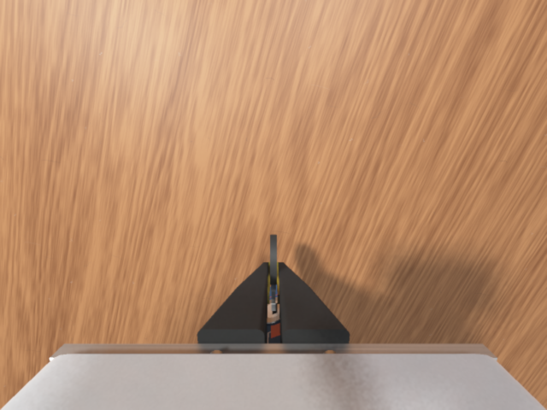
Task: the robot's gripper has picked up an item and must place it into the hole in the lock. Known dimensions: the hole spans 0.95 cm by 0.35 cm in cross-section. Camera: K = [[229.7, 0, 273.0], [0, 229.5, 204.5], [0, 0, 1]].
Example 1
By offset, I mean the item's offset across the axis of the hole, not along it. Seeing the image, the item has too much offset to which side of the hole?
The left
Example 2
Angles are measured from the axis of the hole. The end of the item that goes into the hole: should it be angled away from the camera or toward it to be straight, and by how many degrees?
Toward the camera, 8.8°
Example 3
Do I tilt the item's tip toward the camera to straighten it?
Yes.
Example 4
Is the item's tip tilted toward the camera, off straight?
No.
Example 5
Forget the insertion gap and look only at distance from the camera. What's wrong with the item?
Too close to the camera.
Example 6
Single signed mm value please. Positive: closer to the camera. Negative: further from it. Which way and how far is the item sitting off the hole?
2.7
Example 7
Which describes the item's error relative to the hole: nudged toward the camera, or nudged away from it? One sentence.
It's nudged toward the camera.
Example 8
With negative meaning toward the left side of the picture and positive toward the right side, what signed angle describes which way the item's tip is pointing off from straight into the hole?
-22.0°
